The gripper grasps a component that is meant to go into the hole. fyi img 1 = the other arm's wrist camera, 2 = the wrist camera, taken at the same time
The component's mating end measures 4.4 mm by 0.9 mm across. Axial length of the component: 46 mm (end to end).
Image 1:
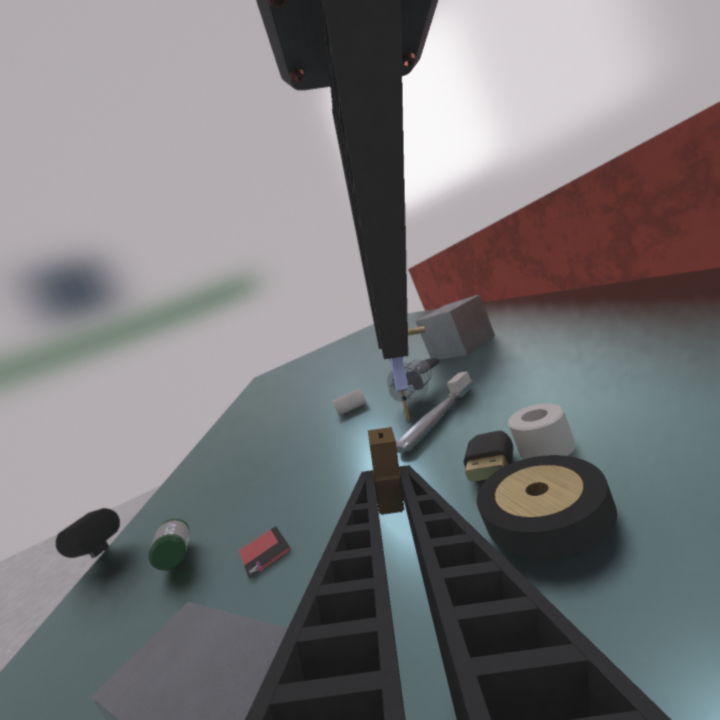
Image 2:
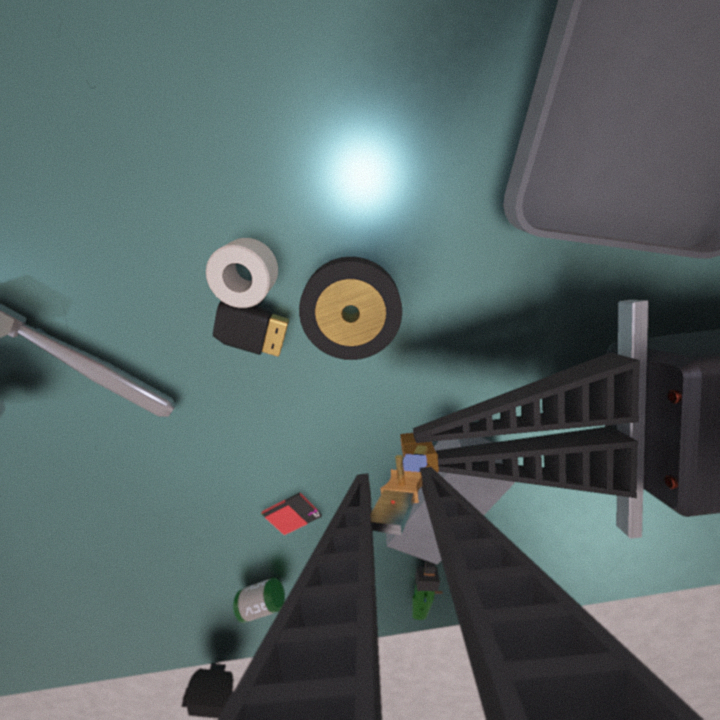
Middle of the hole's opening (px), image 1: [381, 435]
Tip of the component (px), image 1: [408, 420]
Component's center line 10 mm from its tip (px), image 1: [402, 389]
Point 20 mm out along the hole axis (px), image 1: [372, 373]
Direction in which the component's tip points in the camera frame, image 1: [0.17, 0.97, -0.19]
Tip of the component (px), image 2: [422, 446]
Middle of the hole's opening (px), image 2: [422, 464]
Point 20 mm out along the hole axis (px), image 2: [431, 492]
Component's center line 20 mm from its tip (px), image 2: [408, 475]
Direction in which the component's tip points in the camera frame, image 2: [0.36, -0.25, 0.90]
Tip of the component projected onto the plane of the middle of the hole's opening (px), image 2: [420, 442]
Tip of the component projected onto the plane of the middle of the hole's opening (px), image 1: [409, 431]
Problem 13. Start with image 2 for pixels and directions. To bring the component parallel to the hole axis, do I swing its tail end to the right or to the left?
Right
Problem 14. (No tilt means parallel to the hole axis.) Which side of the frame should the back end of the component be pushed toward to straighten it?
Right
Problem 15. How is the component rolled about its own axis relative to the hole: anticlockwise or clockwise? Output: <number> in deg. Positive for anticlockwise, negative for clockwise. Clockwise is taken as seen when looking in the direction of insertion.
0
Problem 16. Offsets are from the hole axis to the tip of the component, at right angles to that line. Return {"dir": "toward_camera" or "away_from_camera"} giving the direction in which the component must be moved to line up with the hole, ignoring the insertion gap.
{"dir": "away_from_camera"}
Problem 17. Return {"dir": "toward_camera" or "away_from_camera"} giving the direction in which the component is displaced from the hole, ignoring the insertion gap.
{"dir": "toward_camera"}
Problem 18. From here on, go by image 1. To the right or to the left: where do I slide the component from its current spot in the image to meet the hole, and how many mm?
To the left, 8.9 mm
